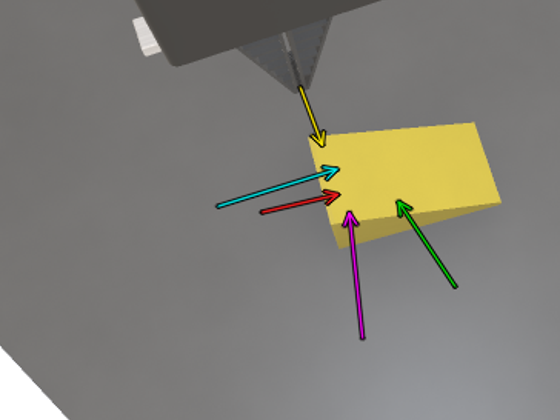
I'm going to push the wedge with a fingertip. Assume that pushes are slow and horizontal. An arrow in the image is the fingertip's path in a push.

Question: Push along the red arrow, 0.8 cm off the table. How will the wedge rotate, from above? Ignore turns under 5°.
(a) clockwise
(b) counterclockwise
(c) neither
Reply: c
